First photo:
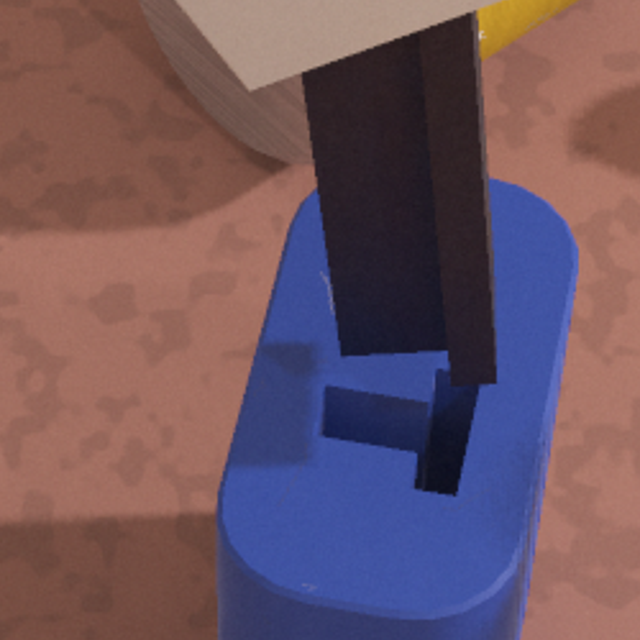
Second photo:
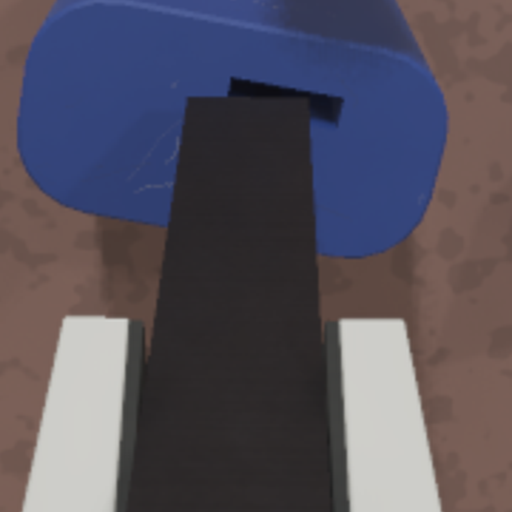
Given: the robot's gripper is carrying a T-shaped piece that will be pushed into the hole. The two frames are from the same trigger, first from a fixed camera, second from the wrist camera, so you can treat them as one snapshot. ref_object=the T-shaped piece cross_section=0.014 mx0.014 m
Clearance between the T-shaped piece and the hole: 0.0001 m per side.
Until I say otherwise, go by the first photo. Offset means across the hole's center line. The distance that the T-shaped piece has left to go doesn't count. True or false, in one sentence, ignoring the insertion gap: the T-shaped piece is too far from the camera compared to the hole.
True, it is too far from the camera.

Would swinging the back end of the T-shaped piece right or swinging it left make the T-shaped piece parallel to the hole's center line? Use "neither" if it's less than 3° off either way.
Right

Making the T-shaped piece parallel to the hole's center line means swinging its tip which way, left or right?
Left

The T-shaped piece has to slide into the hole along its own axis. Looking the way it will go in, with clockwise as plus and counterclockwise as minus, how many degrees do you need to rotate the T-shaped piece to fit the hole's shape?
+10.4°

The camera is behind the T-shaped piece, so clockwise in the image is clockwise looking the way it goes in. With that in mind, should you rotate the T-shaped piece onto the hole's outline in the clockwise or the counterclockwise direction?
Rotate it in the clockwise direction.
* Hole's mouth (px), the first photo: [393, 422]
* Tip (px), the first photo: [418, 328]
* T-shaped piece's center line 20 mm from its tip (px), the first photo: [402, 173]
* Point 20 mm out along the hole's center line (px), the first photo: [404, 282]
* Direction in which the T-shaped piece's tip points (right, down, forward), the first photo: [0.12, 0.54, 0.84]
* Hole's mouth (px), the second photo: [276, 141]
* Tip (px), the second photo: [247, 151]
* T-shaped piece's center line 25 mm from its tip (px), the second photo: [242, 261]
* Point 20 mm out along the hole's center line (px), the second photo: [281, 199]
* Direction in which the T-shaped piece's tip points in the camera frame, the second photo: [0.01, -0.45, 0.89]
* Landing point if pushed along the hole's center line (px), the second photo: [246, 127]
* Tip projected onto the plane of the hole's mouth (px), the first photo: [413, 391]
